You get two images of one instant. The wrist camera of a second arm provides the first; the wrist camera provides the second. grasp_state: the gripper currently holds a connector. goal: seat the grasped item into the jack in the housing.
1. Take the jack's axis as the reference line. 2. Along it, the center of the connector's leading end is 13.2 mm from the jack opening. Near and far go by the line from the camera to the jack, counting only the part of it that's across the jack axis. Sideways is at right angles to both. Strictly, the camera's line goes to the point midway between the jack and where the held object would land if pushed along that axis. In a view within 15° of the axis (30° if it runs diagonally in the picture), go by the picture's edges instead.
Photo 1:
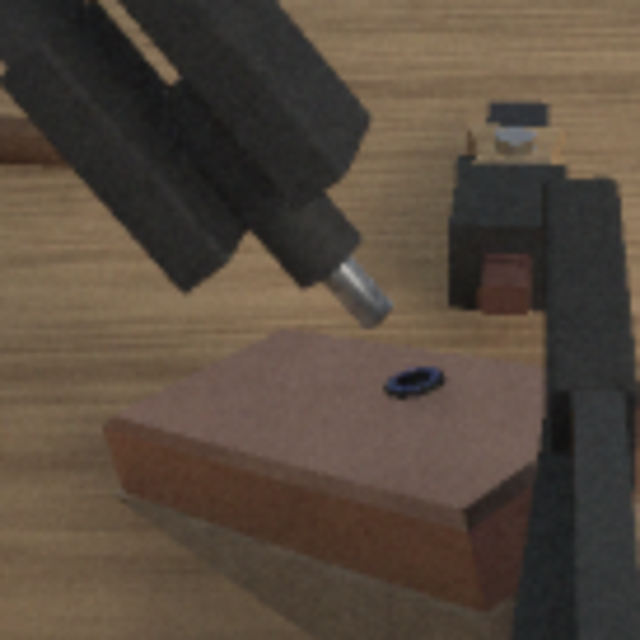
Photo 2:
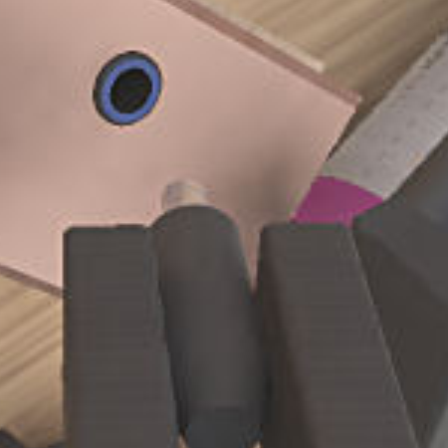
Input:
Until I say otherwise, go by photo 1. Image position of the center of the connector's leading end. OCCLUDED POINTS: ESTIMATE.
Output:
(380, 319)

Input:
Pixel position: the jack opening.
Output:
(413, 378)

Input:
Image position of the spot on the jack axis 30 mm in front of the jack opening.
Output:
(368, 188)

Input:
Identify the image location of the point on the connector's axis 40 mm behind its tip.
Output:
(195, 102)

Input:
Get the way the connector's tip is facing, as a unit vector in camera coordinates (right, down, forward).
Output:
[0.60, 0.73, 0.32]

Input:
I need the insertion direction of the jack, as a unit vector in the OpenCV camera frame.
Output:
[0.19, 0.93, 0.30]

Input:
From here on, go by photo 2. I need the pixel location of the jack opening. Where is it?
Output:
(130, 90)

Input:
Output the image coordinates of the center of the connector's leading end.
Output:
(183, 195)

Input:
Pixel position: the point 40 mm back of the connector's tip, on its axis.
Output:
(218, 409)

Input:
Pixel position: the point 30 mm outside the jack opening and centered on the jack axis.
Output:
(265, 178)

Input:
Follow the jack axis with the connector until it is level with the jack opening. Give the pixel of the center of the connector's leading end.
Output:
(129, 156)

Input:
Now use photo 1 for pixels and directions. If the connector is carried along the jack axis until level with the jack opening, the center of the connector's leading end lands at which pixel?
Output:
(401, 403)

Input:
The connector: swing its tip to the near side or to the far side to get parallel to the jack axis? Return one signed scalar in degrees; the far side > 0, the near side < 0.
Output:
0

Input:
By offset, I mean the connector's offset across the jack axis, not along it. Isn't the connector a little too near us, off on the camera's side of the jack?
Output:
Yes

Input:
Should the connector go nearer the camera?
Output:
No

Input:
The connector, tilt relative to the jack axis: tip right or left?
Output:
right

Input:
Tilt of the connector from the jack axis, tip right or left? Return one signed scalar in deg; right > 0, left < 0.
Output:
26
